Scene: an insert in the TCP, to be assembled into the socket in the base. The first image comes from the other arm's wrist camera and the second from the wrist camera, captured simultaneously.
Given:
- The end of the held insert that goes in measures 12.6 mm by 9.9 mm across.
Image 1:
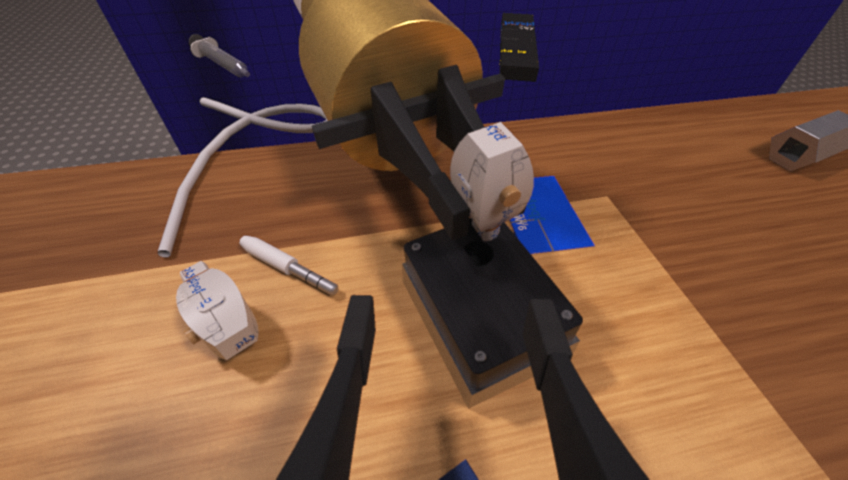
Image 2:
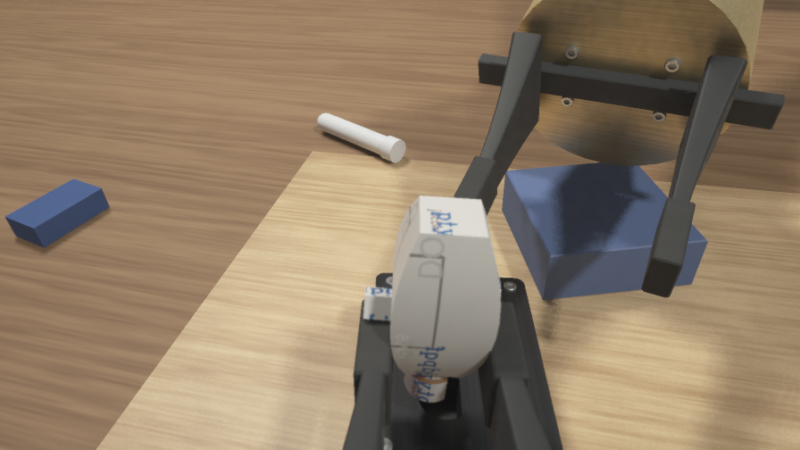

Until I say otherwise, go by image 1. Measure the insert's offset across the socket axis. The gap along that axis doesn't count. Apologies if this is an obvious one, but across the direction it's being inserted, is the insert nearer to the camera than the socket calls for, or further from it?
further

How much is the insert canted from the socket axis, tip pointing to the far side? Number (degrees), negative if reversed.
+4

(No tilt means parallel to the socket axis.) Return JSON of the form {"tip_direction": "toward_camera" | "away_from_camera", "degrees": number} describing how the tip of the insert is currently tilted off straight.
{"tip_direction": "away_from_camera", "degrees": 4}

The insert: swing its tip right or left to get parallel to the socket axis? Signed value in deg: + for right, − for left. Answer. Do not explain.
0

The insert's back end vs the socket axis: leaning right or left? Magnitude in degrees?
0 degrees

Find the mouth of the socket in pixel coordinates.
(477, 253)

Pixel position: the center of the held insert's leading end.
(484, 230)

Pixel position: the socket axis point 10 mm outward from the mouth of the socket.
(479, 239)

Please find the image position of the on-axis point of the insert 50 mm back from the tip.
(494, 140)

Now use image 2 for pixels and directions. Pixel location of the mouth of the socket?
(444, 396)

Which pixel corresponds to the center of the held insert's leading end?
(428, 382)

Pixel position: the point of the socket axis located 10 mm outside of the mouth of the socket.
(447, 372)

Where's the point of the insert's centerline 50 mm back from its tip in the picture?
(451, 217)

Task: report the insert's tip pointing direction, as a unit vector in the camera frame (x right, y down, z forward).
[-0.06, 0.83, 0.55]

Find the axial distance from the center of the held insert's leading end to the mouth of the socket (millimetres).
9.9 mm

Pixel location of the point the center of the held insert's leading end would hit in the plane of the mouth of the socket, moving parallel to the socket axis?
(426, 406)

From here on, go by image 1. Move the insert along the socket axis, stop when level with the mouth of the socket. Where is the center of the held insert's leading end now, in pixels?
(483, 244)
